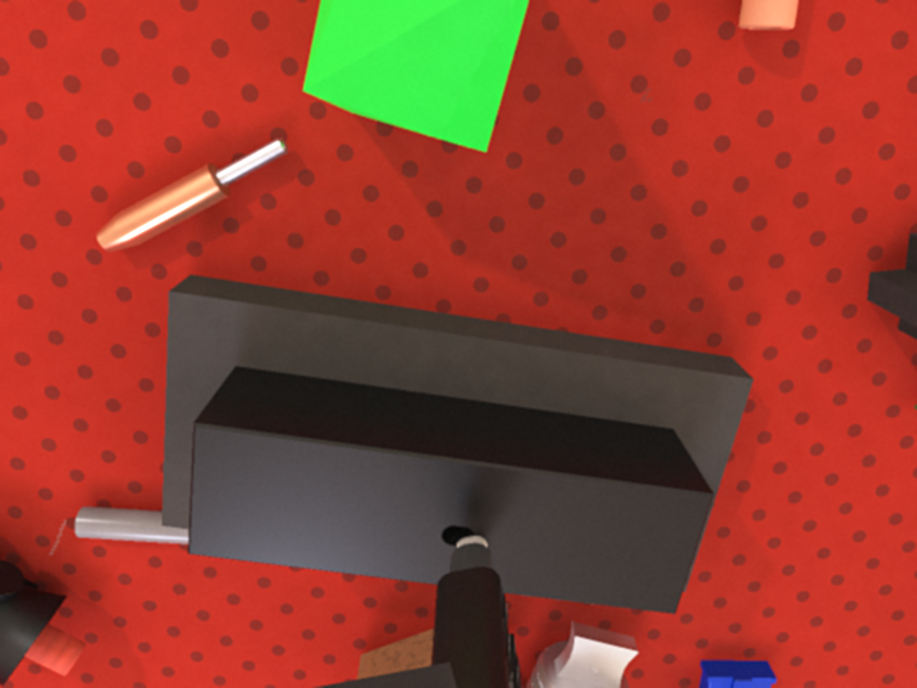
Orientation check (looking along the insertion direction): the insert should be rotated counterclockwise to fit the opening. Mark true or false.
False

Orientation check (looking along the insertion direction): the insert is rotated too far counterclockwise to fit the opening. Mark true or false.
True

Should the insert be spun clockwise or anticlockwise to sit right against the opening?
clockwise

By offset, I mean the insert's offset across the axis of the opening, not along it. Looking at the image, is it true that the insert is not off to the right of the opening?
No

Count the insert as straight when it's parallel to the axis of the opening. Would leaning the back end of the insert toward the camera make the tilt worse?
Yes

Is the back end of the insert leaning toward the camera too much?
Yes

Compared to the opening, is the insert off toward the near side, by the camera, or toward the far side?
Toward the far side, 1.7 mm.
